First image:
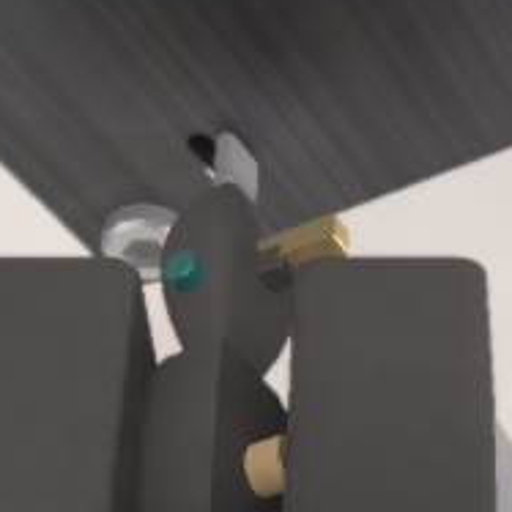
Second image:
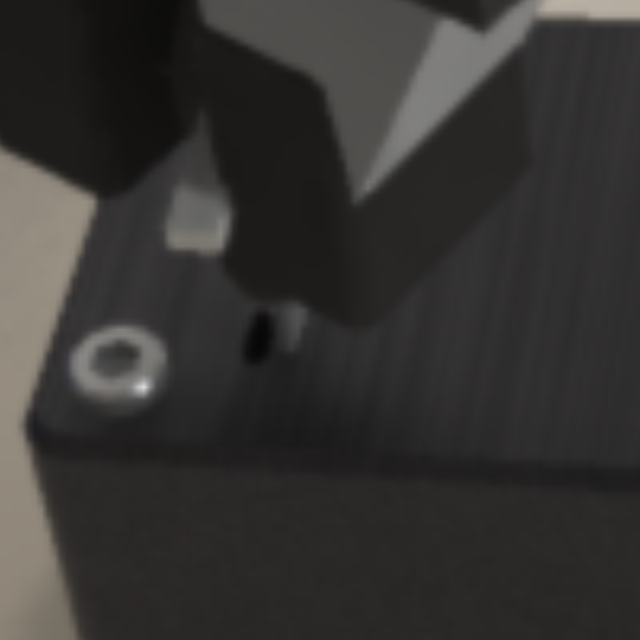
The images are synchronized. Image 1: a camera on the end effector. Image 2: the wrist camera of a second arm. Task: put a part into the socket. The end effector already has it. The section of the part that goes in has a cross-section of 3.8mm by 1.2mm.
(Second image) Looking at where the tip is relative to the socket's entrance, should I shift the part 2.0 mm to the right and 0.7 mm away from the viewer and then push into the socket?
Not yet. That move goes the wrong way. Move the part 2.0 mm to the left and 0.7 mm away from the viewer. Then guide it straight in.

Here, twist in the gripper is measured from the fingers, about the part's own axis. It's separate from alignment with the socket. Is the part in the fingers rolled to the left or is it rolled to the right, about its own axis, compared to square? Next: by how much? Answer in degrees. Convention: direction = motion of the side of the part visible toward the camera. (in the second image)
28 degrees right
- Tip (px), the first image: [237, 152]
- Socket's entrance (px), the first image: [211, 157]
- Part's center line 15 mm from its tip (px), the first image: [225, 333]
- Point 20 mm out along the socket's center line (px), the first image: [190, 404]
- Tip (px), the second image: [291, 330]
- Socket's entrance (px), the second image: [259, 336]
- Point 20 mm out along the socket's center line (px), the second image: [216, 110]
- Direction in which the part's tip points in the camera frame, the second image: [0.02, 0.76, 0.65]
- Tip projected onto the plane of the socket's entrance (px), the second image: [292, 337]
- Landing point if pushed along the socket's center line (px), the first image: [238, 145]
